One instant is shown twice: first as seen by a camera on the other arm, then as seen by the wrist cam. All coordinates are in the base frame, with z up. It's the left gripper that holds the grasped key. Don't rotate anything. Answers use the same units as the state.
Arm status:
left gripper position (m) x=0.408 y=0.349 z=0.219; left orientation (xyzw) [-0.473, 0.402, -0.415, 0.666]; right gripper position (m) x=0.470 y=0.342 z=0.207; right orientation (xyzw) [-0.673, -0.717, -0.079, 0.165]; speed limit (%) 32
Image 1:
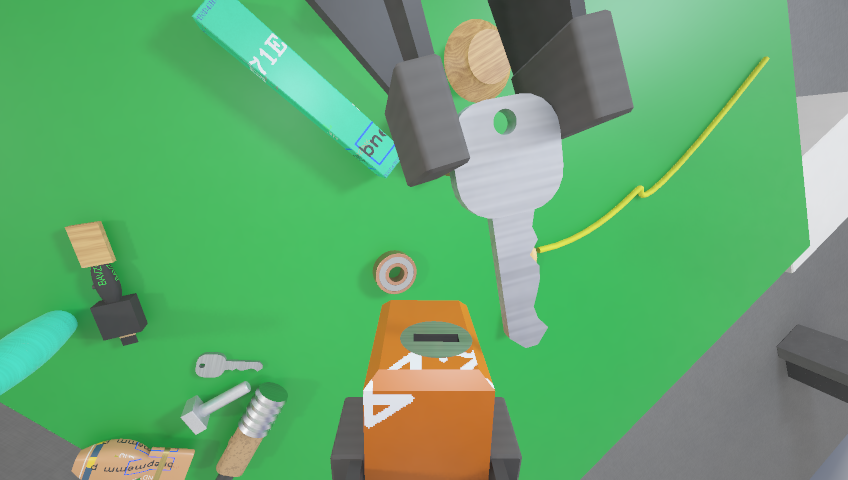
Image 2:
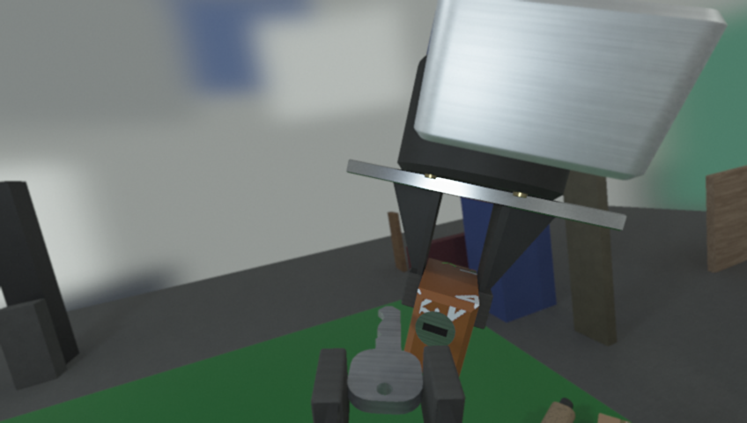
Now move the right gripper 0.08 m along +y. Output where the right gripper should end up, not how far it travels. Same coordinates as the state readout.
x=0.470 y=0.422 z=0.207
